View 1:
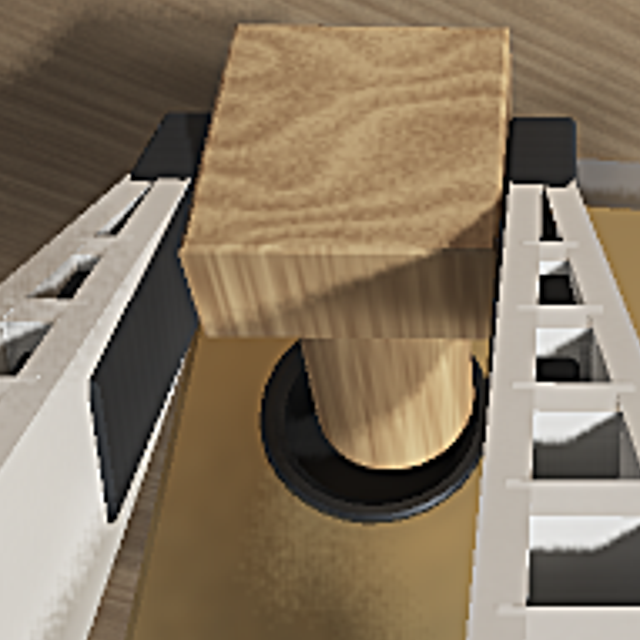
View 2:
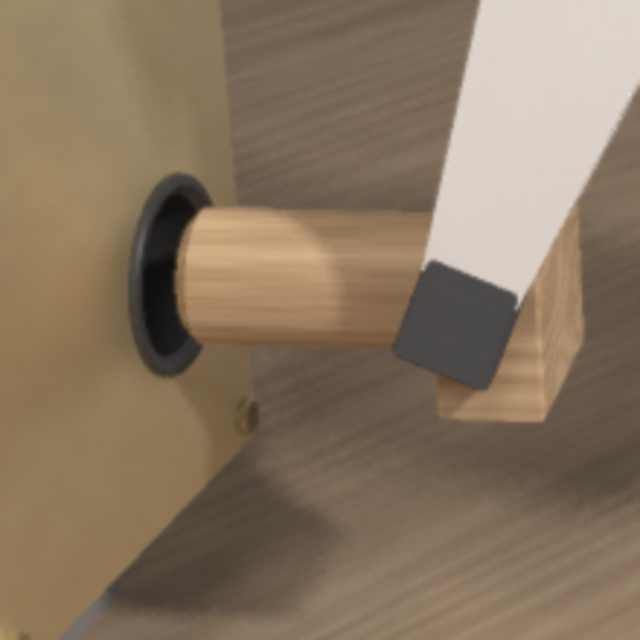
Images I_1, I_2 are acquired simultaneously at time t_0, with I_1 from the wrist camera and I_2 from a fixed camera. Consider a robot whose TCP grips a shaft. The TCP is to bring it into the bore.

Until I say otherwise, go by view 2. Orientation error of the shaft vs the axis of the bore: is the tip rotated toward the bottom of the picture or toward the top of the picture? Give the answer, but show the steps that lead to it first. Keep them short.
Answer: Tip at [193, 275]
30 mm back along its center line: [412, 281]
If it were straight, that would be at [405, 287]
The difference has a component of 6.9 px toward the top of the picture
At about 7.64 px/mm, that's 6.9 / 7.64 = 0.9 mm
Its back end leans asin(0.9 / 30) = 2° that way, so its tip points toward the bottom of the picture
Answer: Down
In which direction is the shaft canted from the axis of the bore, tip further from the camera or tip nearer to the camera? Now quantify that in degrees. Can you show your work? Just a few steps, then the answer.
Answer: Tip at [193, 275]
30 mm back along its center line: [412, 281]
If it were straight, that would be at [405, 287]
The difference has a component of 8.0 px further from the camera
At about 2.59 px/mm, that's 8.0 / 2.59 = 3.1 mm
Its back end leans asin(3.1 / 30) = 6° that way, so its tip points nearer to the camera
Answer: Nearer, 6 degrees
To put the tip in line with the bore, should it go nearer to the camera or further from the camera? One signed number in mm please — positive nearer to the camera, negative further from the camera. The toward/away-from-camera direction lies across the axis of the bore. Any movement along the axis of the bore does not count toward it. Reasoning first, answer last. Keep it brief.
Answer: View 2: tip at [193, 275], bore at [180, 275]
View 1: tip at [396, 403], bore at [377, 407]
Let g be the gap along the axis, d the offset away from view 2's camera, and s the offset downward in view 2
s ≈ -0.1 mm
In view 2 it looks 1.7 mm out along the axis: 0.91 g + 0.4 d = 1.7
In view 1 it looks 2.2 mm across the axis (right is positive): -0.9 d + 0.43 s = 2.2
Solving: g = 3.0 mm, d = -2.5 mm
Answer: -2.5
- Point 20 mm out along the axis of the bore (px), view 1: [381, 317]
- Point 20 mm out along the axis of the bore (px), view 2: [320, 283]
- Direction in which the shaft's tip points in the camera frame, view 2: [-0.99, -0.01, 0.15]
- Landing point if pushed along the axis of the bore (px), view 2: [173, 274]
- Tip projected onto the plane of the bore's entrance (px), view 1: [395, 415]
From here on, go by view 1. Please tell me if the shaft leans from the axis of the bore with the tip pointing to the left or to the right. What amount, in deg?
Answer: Right, 6 degrees
